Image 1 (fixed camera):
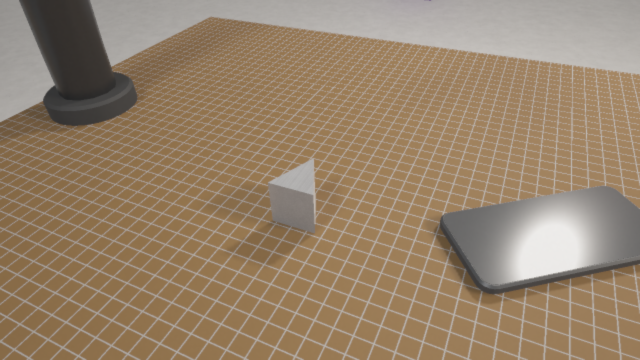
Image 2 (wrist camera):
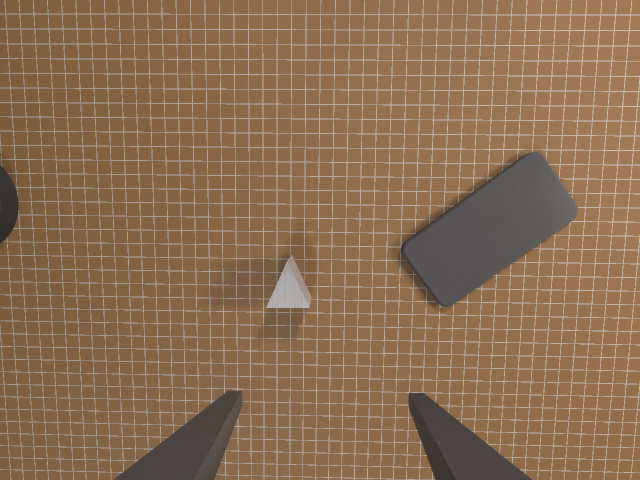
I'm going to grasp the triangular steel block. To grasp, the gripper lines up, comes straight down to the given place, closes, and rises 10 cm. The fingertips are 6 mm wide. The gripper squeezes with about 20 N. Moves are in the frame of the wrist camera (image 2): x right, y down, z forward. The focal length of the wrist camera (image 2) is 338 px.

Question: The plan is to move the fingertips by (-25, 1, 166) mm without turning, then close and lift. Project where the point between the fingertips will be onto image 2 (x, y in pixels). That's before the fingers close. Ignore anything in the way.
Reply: (293, 309)

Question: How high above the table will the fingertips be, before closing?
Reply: 13 mm

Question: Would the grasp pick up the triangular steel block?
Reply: No.
